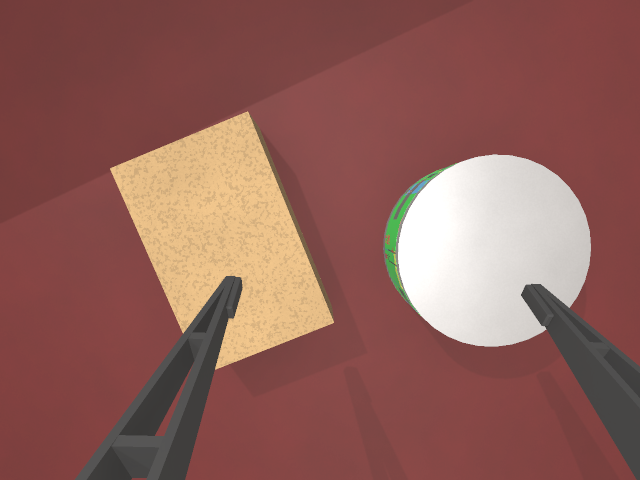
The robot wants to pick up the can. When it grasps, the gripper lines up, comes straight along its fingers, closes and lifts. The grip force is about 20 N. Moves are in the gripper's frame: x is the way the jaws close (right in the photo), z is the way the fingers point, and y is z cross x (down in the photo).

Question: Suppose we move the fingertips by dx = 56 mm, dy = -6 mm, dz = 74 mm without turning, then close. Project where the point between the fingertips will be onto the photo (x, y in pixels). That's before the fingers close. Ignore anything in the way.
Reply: (471, 183)

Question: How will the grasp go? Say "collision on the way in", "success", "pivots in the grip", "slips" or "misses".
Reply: success

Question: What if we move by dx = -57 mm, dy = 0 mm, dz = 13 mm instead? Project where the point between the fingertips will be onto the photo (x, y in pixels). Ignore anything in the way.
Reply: (227, 257)

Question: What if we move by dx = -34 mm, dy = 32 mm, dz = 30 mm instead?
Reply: (293, 292)

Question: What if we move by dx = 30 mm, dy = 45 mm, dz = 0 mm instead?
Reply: (440, 368)

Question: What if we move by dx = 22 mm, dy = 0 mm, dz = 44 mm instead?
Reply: (417, 221)

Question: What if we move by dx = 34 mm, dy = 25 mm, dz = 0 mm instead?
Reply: (460, 337)

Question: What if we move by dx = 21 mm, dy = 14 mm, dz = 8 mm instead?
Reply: (427, 300)
